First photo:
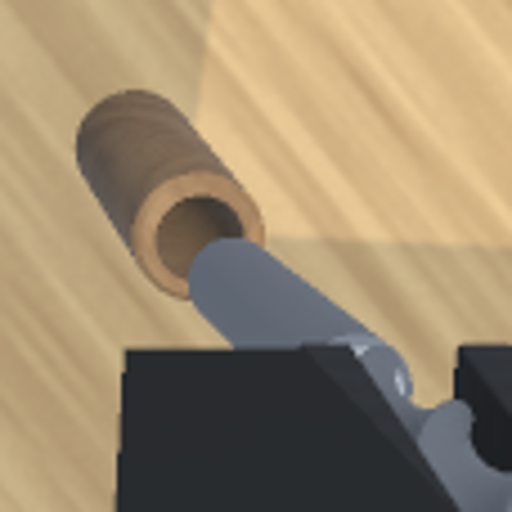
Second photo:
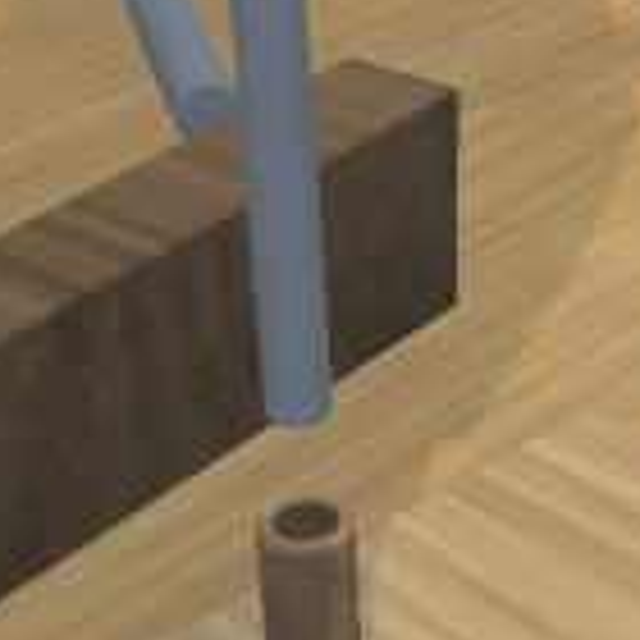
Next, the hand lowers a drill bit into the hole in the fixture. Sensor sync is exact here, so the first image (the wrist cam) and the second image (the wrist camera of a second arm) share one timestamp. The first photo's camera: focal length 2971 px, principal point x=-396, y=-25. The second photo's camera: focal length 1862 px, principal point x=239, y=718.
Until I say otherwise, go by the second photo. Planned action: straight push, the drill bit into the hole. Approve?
No. Swing the drill bit's back end 6.7° toward the camera, pivoting on its leading end. Then push it straight in.
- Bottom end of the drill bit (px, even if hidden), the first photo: x=231, y=280
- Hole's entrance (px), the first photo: x=199, y=239
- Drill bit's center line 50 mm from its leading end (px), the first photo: x=478, y=495
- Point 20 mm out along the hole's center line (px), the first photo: x=275, y=343
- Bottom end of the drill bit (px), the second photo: x=299, y=415
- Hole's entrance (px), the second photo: x=305, y=521
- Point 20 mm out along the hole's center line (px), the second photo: x=291, y=273
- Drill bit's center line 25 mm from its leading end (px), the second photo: x=271, y=51
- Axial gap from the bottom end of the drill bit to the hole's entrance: 8.9 mm
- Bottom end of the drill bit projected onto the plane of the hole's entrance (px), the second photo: x=305, y=520
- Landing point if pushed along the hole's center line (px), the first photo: x=199, y=237
